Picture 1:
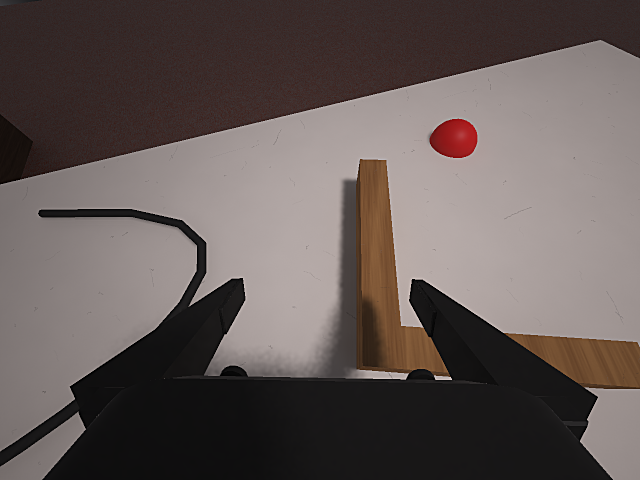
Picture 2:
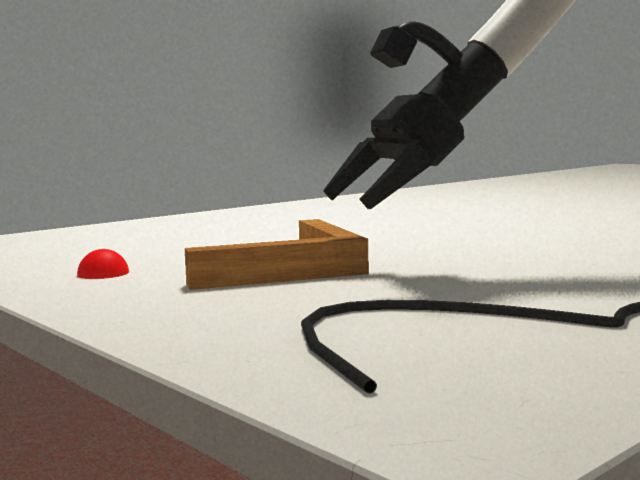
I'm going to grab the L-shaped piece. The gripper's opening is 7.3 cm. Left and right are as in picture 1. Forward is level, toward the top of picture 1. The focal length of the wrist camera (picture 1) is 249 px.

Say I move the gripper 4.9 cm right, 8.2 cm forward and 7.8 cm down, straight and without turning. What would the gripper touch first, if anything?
The L-shaped piece

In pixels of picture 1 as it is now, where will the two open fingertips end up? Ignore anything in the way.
(339, 229) and (423, 229)
